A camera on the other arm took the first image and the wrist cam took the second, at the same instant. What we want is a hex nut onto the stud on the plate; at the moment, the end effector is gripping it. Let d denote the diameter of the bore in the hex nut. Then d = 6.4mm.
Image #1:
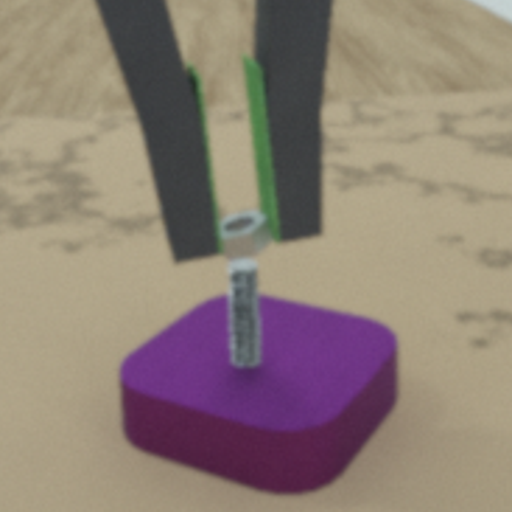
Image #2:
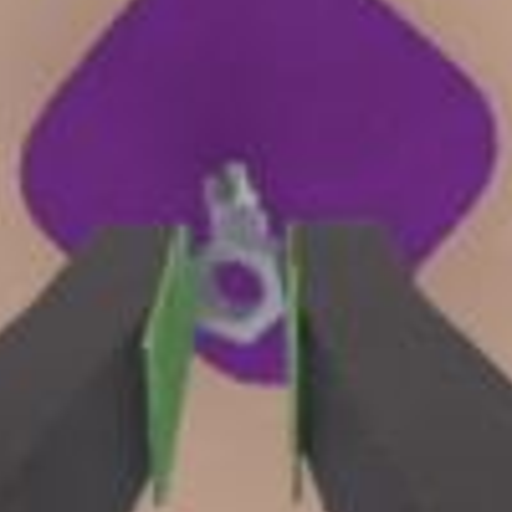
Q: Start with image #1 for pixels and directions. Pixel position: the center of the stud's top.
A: [243, 264]
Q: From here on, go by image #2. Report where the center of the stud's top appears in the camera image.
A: [238, 229]
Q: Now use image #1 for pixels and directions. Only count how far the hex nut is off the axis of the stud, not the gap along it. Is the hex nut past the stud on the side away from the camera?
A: No
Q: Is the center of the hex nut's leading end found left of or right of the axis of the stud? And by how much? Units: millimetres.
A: Right, 0.8 mm
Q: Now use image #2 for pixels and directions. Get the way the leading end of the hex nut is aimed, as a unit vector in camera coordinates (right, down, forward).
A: [0.12, -0.31, 0.94]
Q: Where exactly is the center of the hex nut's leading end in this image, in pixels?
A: [243, 275]
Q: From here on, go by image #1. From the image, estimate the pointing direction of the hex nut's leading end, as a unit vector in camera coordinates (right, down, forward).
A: [0.27, 0.92, 0.29]
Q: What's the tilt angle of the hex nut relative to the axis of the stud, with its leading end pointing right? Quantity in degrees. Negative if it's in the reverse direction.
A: 14
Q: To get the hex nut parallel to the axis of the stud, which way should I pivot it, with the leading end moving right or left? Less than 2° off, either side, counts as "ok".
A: Left
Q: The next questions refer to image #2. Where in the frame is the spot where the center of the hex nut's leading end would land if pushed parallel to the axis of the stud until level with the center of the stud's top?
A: [241, 262]
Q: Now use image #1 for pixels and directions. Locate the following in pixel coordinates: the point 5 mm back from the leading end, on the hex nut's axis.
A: [239, 224]
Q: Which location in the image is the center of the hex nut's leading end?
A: [246, 247]
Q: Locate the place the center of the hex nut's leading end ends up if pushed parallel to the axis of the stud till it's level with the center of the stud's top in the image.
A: [247, 271]
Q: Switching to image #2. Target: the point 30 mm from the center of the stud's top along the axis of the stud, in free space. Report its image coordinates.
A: [257, 318]
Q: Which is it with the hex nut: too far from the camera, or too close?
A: Too far from the camera, 3.6 mm.
